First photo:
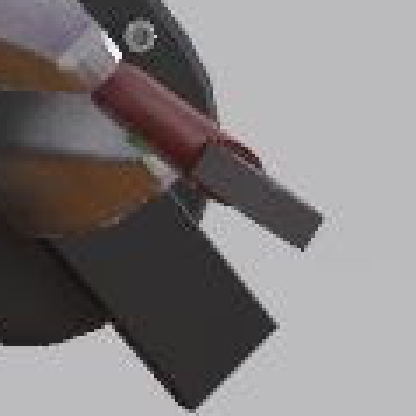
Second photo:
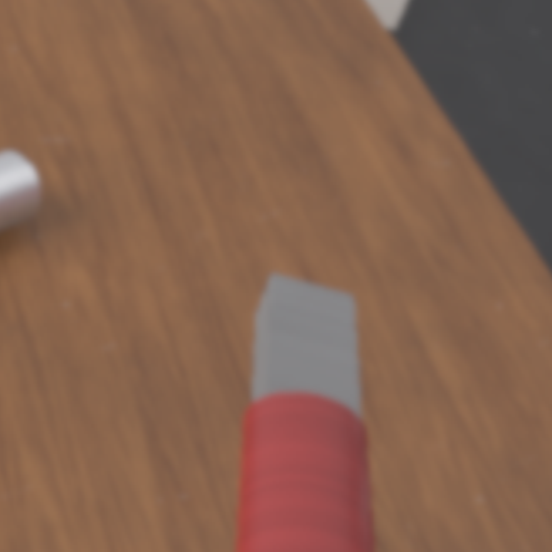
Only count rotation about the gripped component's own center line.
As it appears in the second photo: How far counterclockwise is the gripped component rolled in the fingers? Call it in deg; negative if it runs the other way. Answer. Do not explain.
-18.7
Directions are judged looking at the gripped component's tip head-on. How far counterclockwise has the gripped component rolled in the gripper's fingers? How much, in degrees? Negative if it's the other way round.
18.7
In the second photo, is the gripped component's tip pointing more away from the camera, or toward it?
away
